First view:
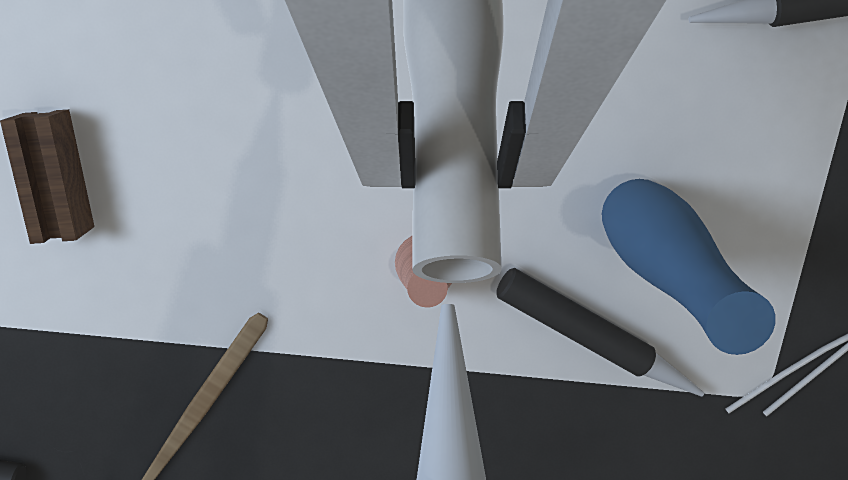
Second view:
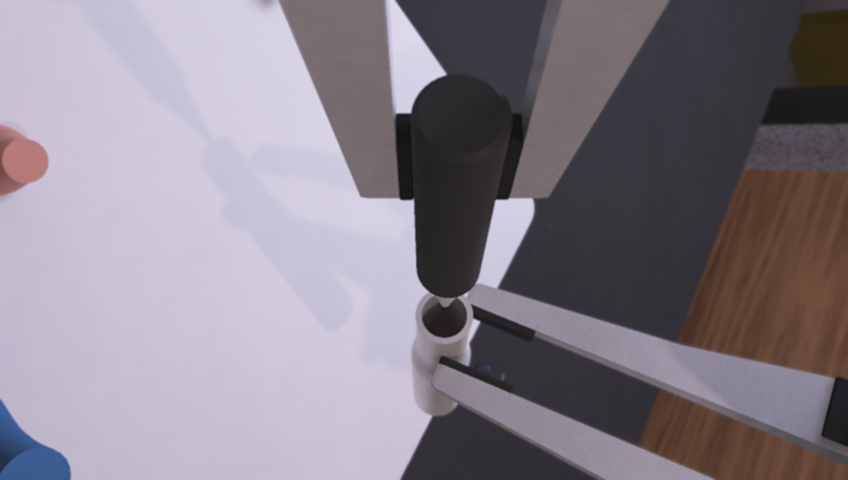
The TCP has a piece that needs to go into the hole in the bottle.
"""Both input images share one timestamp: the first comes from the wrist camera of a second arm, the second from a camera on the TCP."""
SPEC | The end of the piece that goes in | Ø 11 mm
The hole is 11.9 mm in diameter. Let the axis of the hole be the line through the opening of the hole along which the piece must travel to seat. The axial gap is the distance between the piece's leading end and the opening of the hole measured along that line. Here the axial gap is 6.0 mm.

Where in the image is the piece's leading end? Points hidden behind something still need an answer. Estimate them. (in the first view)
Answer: x=447, y=305

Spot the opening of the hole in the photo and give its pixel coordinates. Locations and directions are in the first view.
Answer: x=457, y=270

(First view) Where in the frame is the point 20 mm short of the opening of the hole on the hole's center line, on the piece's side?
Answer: x=458, y=389

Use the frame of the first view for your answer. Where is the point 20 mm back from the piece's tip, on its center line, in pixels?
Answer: x=450, y=428

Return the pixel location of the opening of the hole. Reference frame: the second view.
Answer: x=444, y=315

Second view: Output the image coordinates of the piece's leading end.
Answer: x=445, y=302

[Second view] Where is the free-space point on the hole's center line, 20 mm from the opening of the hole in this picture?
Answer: x=446, y=293

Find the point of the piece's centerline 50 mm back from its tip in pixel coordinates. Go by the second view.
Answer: x=451, y=235

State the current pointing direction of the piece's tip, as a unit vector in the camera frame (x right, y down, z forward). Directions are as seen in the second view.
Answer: [0.00, 0.34, 0.94]

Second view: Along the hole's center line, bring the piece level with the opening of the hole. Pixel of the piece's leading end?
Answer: x=444, y=309

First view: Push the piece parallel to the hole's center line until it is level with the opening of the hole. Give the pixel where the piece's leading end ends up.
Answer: x=447, y=271

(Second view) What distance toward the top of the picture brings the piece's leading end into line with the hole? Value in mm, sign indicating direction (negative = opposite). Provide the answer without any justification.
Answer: -1.7

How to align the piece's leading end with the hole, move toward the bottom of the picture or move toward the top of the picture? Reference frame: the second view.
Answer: Down

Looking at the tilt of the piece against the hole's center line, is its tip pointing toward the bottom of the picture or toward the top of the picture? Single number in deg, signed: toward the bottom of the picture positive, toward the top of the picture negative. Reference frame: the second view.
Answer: 0

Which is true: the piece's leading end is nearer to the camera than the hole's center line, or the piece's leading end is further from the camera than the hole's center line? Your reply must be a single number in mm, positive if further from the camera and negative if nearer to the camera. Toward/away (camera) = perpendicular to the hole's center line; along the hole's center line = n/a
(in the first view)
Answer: 0.6
